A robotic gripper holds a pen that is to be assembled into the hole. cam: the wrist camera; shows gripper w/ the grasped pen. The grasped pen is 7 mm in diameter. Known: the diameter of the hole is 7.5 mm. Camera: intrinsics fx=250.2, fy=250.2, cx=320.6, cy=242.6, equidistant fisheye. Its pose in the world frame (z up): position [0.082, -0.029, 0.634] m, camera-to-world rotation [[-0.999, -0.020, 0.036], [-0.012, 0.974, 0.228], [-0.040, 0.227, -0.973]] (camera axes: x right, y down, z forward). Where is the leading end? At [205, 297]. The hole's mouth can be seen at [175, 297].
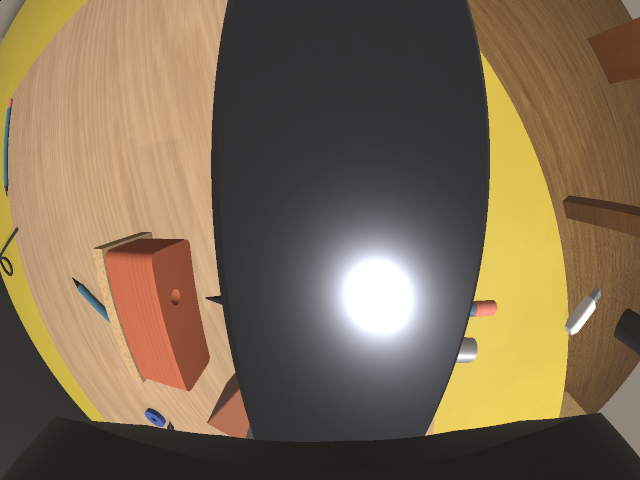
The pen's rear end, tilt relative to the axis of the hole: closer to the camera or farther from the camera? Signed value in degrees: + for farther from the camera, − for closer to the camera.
-1
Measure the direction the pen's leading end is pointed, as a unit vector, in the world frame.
[1.00, -0.01, -0.03]
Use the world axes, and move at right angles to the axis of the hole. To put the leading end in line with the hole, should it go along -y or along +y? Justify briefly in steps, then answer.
Move down in the image ≈ 1.3 mm, along [0.00, 0.88, 0.47]
Move farther from the camera ≈ -0.4 mm, along [0.00, 0.47, -0.88]
y: 1.3 × 0.88 + -0.4 × 0.47 = 1.0 mm
Answer: +y
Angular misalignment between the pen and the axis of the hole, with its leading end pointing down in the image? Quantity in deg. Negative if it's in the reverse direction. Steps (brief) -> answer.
Leading end at [205, 297]
50 mm back along its center line: [321, 308]
If it were straight, that would be at [321, 306]
The difference has a component of 2.8 px down in the image
At about 2.52 px/mm, that's 2.8 / 2.52 = 1.1 mm
Its rear end leans asin(1.1 / 50) = 1° that way, so its leading end points up in the image
Answer: -1
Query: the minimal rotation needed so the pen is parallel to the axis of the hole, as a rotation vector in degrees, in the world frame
[0, -2, 1]
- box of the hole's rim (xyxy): [171, 289, 180, 305]
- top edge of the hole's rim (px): [176, 289]
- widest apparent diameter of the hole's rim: 16 px
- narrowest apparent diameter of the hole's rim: 9 px
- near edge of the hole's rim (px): [171, 296]
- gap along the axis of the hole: 15.9 mm
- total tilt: 2°
